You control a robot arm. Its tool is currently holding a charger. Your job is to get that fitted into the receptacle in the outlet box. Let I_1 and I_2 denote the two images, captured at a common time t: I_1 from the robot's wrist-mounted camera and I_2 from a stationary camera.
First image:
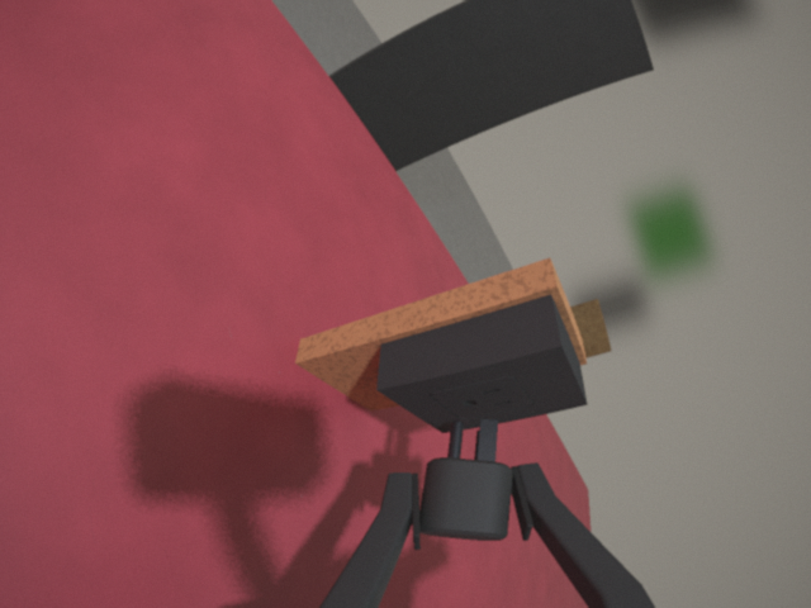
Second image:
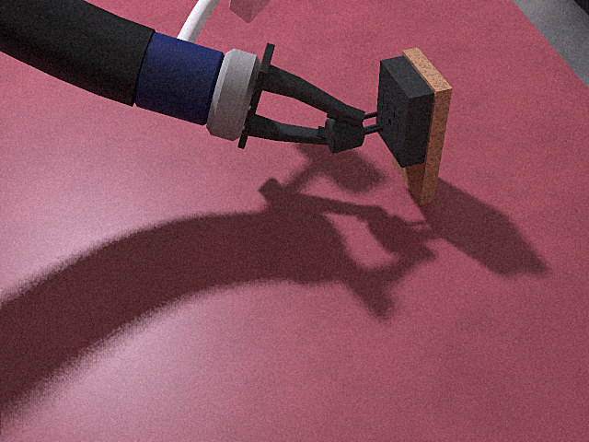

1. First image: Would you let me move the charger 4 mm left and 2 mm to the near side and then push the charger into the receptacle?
No. That move goes the wrong way. Swing the charger's rear end 6° right, pivoting on its tip. Roll it 29° counterclockwise, as seen from its rear end. Move the charger 4 mm right and 2 mm to the near side. Then guide it straight in.
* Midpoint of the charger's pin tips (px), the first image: (473, 424)
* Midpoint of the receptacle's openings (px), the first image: (484, 400)
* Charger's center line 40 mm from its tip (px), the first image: (462, 530)
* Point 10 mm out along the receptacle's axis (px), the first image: (484, 425)
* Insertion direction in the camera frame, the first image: [0.05, -0.80, 0.60]
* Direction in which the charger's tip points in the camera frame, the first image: [0.16, -0.79, 0.60]
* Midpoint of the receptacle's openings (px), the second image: (390, 116)
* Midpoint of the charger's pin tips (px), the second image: (379, 123)
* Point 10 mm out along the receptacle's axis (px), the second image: (378, 118)
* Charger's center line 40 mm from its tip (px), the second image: (331, 136)
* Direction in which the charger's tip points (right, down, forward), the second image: [0.96, -0.27, 0.10]
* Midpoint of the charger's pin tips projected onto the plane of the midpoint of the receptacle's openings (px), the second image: (389, 121)
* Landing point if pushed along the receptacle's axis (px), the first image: (472, 402)
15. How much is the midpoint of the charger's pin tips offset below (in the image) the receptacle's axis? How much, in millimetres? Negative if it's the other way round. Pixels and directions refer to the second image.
4
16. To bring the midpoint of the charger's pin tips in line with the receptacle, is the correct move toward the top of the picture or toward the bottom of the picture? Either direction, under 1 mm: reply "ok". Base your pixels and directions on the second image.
Up
